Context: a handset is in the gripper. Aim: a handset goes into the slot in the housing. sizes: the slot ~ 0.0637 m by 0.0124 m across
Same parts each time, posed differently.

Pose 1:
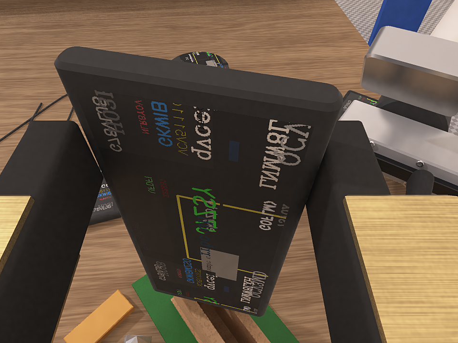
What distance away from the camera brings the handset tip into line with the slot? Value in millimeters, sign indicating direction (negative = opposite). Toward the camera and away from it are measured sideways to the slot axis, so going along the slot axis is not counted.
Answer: -7

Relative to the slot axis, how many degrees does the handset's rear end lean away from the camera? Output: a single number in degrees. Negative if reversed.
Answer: 0
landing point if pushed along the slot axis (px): [208, 299]

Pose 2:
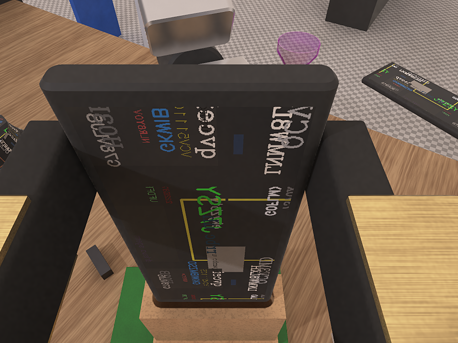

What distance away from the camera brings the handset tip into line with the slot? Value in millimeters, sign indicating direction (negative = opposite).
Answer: 0

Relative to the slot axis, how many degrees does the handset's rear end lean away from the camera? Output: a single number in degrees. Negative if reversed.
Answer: 0
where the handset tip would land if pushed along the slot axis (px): [213, 295]

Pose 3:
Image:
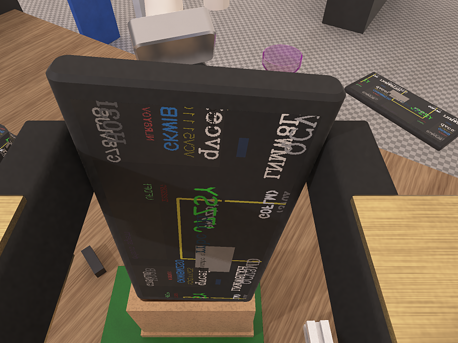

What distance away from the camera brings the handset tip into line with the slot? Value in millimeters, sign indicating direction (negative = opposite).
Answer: +10

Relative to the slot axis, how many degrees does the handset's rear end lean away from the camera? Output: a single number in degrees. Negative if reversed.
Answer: -2
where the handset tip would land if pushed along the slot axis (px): [198, 305]

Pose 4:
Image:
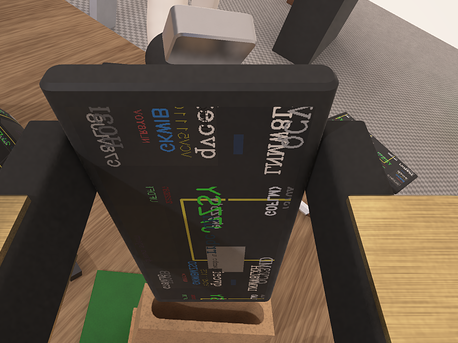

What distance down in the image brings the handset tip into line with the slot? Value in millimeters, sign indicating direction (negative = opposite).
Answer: +3
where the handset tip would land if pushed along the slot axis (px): [205, 303]
